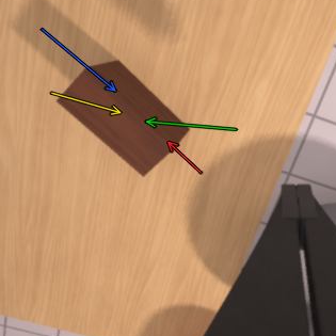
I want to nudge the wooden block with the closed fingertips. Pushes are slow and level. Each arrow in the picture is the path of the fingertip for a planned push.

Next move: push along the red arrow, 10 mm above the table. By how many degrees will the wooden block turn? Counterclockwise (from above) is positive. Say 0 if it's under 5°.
0
